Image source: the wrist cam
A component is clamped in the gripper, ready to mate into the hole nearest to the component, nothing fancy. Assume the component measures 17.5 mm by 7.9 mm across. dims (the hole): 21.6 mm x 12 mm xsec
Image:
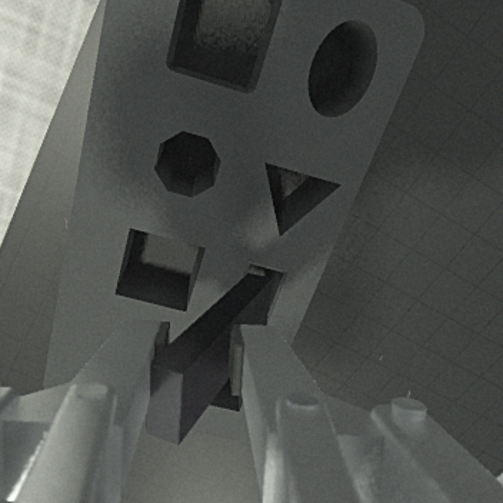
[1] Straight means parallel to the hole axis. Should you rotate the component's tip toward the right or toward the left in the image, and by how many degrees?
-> Toward the left, 22°
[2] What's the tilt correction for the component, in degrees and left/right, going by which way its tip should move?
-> 22° left
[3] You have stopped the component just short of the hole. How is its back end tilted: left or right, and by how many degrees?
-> Left, 22°
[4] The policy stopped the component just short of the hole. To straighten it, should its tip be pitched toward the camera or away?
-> Its tip should be pitched toward the camera.
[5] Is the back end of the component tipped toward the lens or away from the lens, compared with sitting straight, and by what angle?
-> Toward the lens, 12°
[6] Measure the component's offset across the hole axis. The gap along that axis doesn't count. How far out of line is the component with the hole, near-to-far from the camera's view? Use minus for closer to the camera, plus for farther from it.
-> -4 mm
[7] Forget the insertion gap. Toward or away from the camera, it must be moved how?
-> Away from the camera
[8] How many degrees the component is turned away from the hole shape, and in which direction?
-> 13° counterclockwise
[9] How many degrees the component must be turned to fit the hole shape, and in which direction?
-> 13° clockwise
